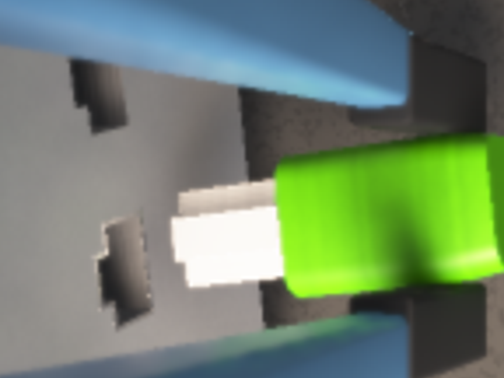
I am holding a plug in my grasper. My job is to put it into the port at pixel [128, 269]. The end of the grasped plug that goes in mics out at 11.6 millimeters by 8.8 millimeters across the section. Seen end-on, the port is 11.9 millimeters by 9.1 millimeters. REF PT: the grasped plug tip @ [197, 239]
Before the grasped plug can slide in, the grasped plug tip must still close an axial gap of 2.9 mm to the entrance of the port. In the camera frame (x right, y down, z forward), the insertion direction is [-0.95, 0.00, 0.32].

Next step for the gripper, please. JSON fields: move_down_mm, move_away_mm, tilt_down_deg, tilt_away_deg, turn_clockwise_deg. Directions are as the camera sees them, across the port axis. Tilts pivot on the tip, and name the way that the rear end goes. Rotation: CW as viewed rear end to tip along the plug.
{"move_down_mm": 3.8, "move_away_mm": -10.3, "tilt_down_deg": 6, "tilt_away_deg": 2, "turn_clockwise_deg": -12}
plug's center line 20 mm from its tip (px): [339, 221]
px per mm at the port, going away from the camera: 5.0
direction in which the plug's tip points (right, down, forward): [-0.93, 0.11, 0.34]
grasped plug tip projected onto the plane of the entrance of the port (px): [177, 239]
